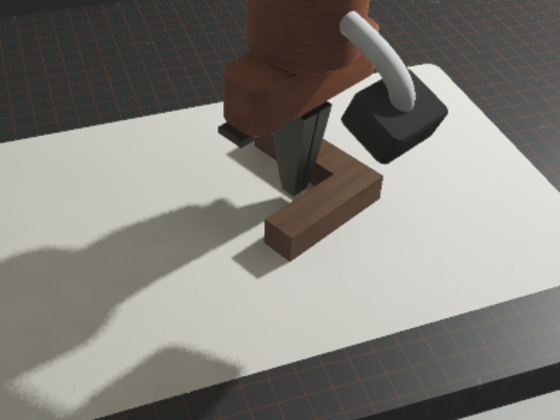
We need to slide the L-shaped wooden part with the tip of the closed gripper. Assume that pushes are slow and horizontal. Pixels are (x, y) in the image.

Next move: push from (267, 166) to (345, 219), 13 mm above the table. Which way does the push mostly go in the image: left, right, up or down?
right

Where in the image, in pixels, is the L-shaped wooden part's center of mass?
(314, 181)

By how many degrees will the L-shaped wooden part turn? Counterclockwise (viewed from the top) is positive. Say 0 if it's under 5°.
11
